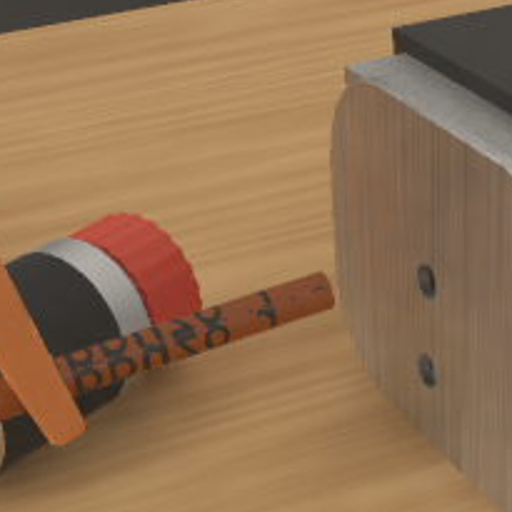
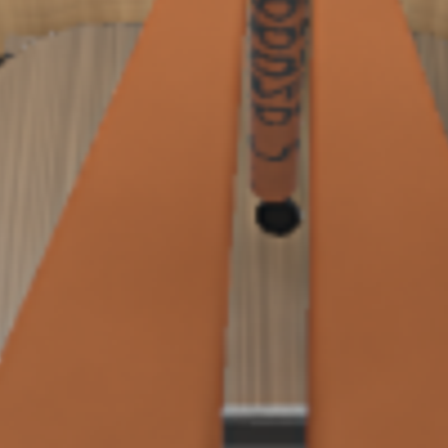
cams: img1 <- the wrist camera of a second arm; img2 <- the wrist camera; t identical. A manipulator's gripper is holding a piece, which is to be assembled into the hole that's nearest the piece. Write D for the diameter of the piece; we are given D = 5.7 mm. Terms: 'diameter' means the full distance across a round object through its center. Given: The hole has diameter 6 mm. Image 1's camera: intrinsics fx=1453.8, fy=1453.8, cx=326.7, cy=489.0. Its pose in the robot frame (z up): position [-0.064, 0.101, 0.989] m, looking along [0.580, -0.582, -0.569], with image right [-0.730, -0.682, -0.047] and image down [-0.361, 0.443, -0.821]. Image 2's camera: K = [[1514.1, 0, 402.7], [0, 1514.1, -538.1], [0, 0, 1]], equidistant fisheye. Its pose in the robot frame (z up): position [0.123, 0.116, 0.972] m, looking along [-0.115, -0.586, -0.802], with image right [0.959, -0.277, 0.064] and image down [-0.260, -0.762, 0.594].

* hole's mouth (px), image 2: (278,215)
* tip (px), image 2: (272,180)
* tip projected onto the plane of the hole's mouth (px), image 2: (268,241)
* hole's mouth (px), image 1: (426,281)

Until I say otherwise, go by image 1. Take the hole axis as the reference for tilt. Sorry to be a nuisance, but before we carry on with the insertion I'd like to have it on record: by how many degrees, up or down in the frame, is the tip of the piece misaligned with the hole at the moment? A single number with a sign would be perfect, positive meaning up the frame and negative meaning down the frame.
+4°

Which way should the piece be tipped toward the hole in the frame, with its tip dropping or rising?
dropping
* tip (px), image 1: (325,290)

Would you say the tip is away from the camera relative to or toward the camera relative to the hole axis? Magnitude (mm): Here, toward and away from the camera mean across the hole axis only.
toward, 2.9 mm

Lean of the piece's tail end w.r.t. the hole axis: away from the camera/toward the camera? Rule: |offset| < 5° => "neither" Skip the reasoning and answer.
neither
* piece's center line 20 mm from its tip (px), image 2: (276,86)
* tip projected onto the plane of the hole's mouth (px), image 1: (430,263)
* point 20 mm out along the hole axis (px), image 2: (284,143)
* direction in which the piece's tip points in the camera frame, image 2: [-0.08, 0.84, 0.53]
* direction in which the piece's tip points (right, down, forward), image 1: [0.89, -0.34, 0.30]

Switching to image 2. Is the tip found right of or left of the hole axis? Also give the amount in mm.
left, 1.0 mm

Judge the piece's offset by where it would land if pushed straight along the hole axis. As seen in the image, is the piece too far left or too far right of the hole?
Too far left
